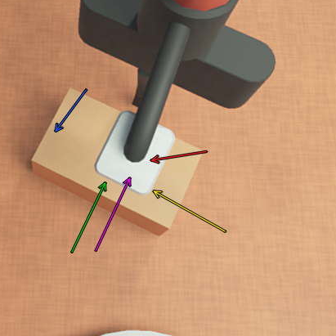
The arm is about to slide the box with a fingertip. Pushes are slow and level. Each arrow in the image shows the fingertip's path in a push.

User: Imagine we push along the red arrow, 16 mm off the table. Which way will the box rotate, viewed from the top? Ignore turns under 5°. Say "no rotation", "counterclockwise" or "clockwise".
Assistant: clockwise
